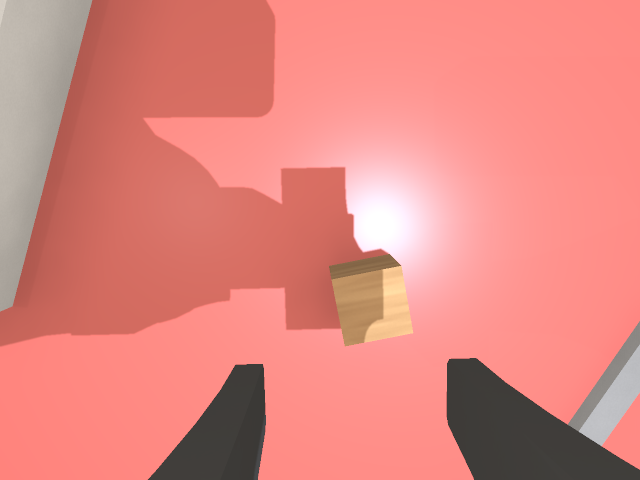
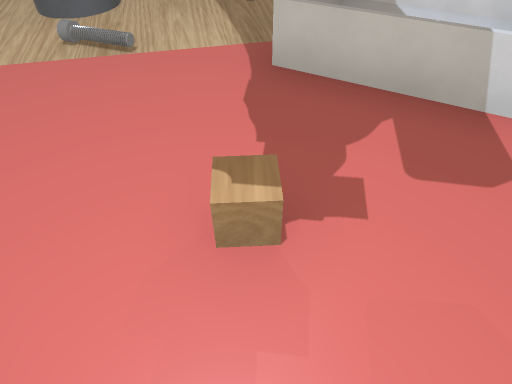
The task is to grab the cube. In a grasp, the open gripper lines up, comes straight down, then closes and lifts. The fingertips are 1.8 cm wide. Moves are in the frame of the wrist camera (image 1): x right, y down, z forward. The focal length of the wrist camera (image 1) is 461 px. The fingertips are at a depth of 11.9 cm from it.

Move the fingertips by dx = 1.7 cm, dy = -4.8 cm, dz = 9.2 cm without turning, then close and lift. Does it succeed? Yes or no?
No
